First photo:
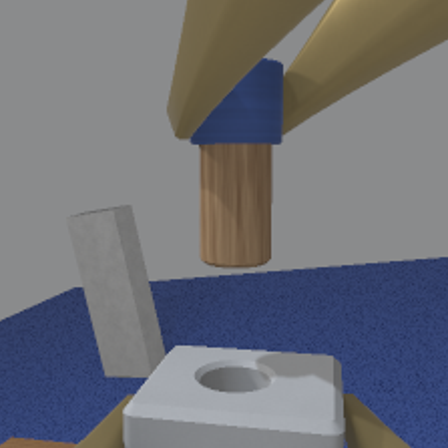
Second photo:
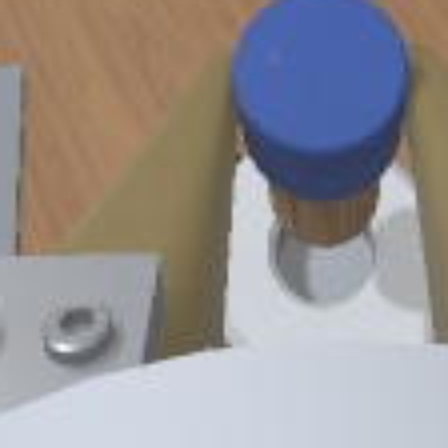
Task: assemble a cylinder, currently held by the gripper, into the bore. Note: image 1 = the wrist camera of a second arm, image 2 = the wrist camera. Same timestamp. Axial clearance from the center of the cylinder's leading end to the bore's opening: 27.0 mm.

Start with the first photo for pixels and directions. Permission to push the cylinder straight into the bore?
Yes. It's lined up and straight, so slide it straight in.
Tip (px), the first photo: [235, 261]
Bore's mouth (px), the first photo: [235, 375]
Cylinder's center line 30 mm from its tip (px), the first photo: [235, 125]
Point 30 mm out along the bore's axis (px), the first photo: [235, 248]
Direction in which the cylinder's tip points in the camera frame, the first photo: [0.00, 0.99, 0.17]
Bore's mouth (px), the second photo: [325, 248]
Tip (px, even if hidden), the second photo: [324, 191]
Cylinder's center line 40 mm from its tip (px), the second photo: [320, 74]
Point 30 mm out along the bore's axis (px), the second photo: [323, 184]
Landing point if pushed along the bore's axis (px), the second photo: [325, 248]
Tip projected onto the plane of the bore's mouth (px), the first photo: [235, 375]

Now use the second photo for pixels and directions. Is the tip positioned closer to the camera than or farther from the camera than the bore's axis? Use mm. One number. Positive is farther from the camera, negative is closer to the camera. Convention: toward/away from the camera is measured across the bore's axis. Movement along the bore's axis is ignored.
0.0

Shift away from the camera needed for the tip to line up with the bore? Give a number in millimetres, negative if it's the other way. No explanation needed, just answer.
0.0
